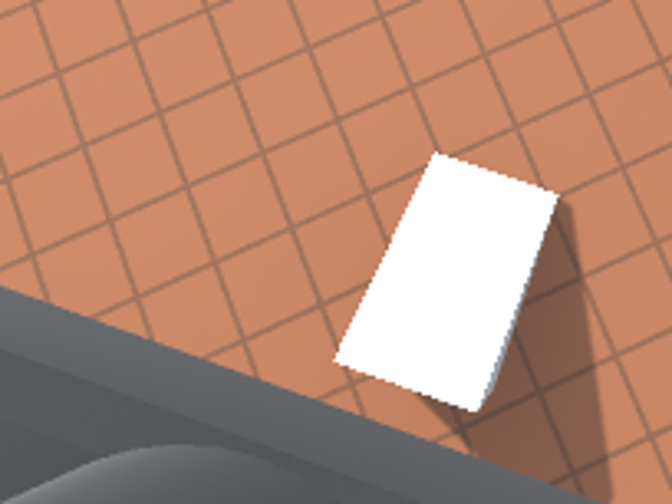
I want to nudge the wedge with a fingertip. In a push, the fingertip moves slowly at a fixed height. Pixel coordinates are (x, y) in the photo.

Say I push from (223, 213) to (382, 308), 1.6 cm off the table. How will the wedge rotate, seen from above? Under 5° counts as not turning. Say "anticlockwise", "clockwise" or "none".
anticlockwise
